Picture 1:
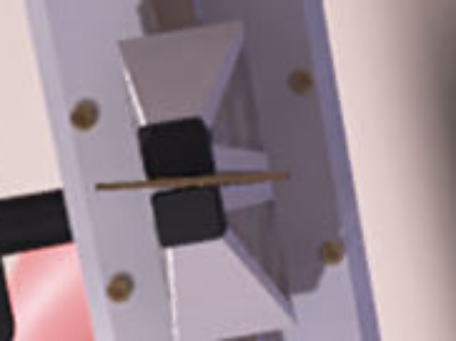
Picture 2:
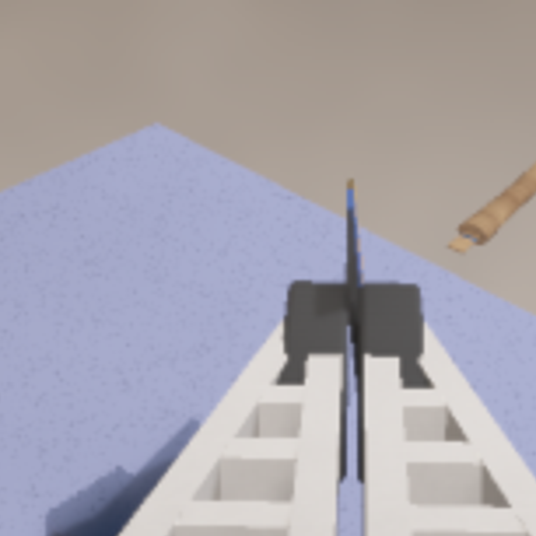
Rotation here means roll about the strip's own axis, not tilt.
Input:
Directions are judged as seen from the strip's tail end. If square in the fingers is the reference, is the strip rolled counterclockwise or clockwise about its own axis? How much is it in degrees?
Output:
counterclockwise, 6 degrees

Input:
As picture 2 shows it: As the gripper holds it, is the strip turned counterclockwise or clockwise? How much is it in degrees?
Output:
counterclockwise, 6 degrees

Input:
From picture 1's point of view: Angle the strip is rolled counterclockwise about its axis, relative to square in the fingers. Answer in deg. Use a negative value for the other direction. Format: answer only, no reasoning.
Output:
-6
